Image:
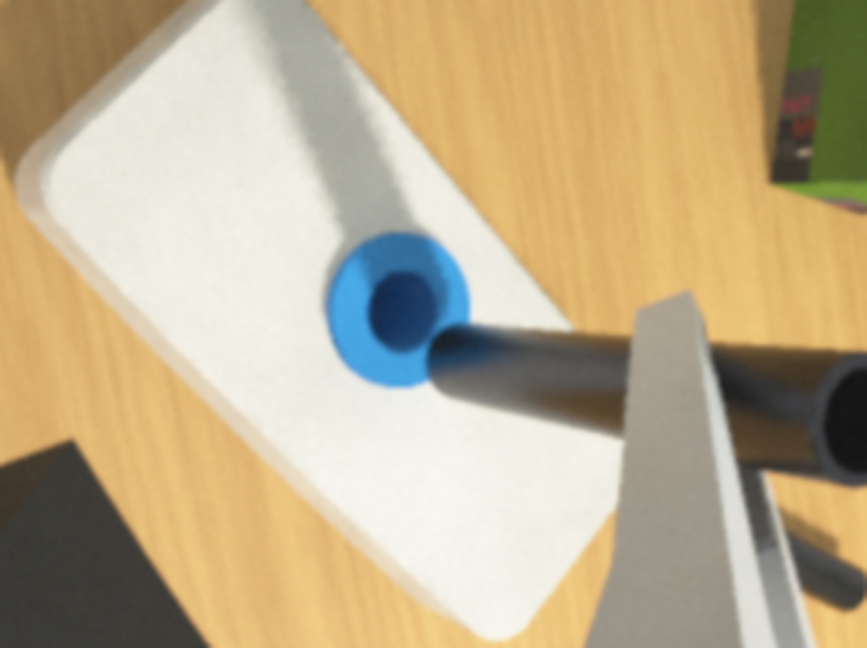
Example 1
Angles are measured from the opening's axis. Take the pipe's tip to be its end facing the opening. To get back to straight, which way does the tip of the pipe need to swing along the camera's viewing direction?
Toward the camera
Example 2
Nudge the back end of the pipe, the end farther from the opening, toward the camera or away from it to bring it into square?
Away from it
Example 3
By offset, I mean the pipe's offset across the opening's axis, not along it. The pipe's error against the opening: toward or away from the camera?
Away
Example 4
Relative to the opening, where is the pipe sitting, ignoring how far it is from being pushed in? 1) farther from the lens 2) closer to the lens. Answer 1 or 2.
1
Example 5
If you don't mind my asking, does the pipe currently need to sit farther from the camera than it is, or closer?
closer
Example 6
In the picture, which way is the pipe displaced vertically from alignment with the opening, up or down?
Down
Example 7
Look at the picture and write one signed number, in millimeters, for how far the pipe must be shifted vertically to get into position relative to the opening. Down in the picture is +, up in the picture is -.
-7 mm
